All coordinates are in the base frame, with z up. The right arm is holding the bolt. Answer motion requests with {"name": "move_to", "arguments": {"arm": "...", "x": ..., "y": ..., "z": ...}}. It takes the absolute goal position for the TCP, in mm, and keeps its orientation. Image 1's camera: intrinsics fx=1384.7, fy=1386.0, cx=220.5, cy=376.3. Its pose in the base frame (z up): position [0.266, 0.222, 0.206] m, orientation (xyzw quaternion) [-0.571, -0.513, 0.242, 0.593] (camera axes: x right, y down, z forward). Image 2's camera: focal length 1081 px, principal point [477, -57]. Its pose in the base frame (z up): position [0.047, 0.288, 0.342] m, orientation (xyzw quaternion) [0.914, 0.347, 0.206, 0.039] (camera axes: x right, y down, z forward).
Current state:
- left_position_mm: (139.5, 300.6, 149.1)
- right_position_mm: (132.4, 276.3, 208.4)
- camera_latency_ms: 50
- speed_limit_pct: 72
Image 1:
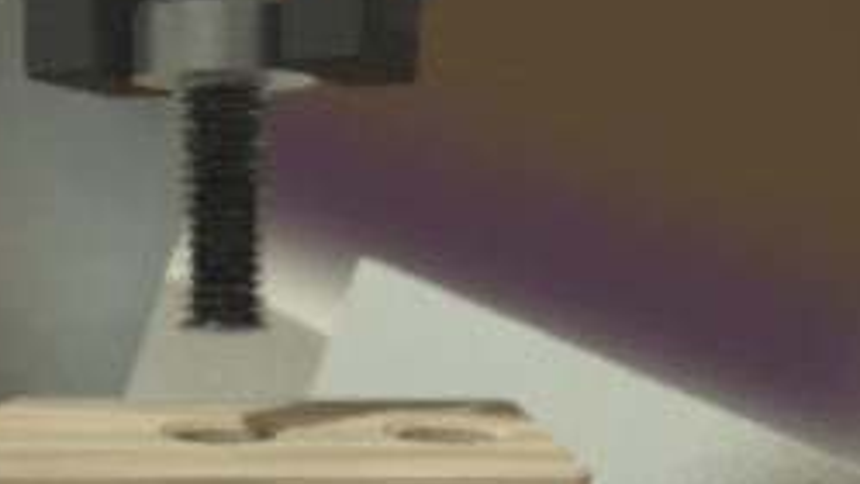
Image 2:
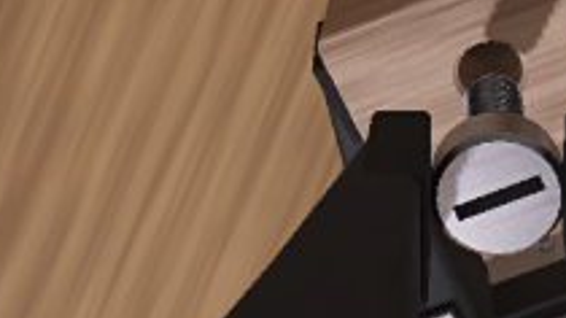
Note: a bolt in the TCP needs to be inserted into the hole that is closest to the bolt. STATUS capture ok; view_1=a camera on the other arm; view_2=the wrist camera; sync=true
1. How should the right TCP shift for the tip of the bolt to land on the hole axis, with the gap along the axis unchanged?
{"name": "move_to", "arguments": {"arm": "right", "x": 132.6, "y": 276.2, "z": 208.4}}

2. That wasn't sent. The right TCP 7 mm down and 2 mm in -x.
{"name": "move_to", "arguments": {"arm": "right", "x": 130.4, "y": 276.3, "z": 201.4}}
